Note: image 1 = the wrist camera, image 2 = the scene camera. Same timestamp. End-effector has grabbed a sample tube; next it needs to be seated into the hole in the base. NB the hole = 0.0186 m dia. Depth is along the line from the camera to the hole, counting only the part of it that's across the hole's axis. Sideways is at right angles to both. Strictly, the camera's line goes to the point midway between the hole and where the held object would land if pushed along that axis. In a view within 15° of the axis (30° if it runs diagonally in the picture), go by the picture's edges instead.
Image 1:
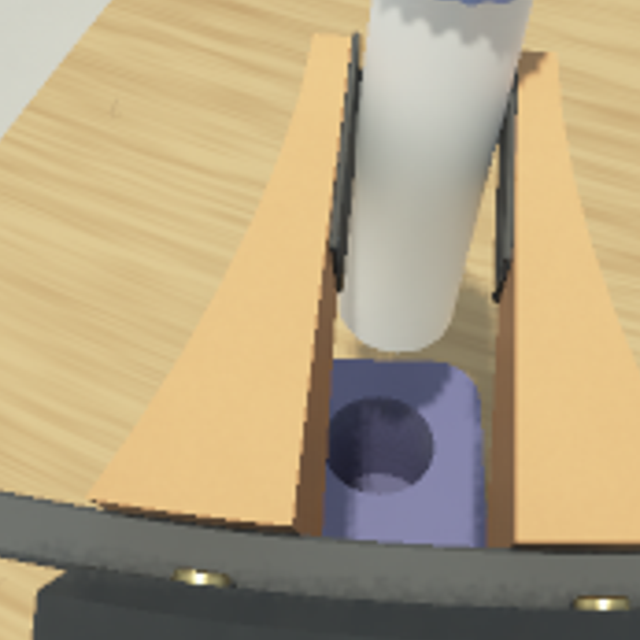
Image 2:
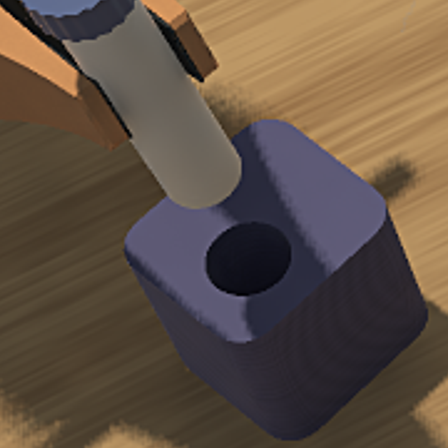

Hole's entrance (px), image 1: x=378, y=444
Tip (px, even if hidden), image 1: x=394, y=306
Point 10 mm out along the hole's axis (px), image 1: x=378, y=418
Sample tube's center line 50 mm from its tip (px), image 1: x=440, y=58
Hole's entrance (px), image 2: x=248, y=258
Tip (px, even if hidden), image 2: x=203, y=176
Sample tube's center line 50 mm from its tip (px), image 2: x=117, y=45
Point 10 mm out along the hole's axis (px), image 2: x=236, y=234
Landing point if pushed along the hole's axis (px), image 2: x=252, y=274
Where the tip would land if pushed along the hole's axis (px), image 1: x=391, y=426
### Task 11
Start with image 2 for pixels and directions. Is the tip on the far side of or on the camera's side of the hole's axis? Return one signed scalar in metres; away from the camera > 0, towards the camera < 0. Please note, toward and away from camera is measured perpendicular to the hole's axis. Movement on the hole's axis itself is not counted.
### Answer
-0.004
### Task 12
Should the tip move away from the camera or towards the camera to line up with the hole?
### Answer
Away
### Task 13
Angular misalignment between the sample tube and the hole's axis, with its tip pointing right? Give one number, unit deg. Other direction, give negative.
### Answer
4
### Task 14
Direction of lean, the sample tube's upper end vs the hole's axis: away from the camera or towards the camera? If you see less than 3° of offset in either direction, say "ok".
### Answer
ok
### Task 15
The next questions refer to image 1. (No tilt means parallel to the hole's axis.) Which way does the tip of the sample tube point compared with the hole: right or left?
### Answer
Left
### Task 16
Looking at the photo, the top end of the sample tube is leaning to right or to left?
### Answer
right
